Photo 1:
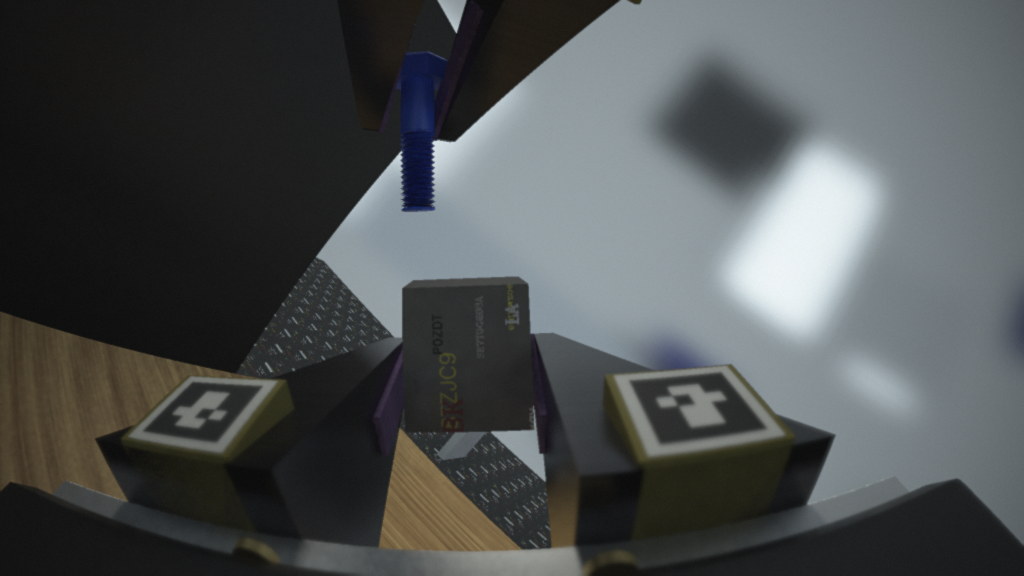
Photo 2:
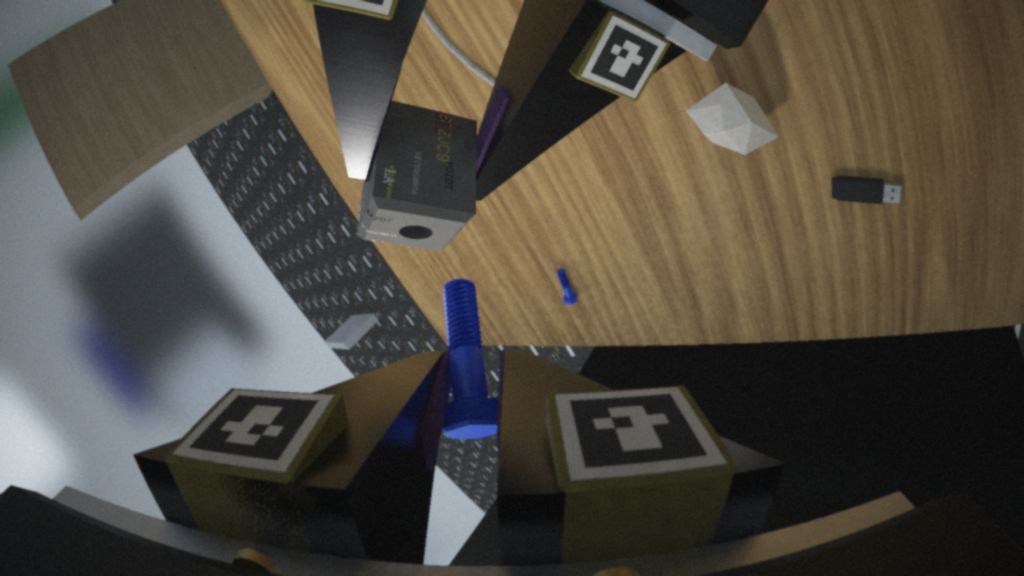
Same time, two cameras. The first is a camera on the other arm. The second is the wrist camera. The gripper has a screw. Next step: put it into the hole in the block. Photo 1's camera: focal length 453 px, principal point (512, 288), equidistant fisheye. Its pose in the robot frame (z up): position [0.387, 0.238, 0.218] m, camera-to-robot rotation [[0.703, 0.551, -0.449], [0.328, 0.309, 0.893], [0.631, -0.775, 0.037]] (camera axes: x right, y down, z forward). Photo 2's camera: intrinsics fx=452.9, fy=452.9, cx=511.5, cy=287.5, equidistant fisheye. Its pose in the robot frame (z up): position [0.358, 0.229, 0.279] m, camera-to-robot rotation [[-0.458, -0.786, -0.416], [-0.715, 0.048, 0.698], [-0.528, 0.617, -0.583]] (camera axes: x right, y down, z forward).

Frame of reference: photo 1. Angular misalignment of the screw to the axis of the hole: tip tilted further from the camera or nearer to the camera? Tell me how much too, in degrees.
15.7 degrees further
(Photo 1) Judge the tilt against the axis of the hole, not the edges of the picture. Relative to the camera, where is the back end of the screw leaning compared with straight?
Toward the camera
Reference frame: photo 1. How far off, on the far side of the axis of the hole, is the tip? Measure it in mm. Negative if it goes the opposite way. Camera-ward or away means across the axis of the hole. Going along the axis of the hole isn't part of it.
-7
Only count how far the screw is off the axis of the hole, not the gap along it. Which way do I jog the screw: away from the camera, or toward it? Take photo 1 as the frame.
away
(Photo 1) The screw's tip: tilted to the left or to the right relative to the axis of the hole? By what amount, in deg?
1.7 degrees right
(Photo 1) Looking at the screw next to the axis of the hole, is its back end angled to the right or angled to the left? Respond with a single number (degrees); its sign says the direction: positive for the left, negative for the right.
1.7
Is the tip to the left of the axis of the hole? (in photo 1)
Yes
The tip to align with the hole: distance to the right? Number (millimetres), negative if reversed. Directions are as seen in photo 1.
11
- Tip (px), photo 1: (418, 210)
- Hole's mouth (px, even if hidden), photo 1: (464, 286)
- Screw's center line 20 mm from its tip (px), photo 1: (417, 124)
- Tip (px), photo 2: (459, 286)
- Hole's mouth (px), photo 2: (415, 232)
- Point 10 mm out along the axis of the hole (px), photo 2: (413, 268)
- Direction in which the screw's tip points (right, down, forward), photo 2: [-0.14, -0.84, 0.52]
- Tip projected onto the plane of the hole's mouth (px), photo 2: (460, 226)
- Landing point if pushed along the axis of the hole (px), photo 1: (417, 281)
